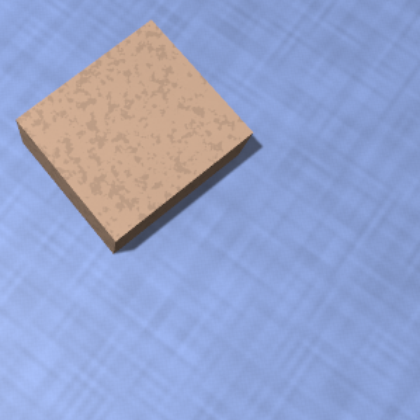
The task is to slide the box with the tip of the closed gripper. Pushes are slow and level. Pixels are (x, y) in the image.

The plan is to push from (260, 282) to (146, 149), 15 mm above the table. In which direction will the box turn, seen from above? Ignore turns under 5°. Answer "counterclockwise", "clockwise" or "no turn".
no turn
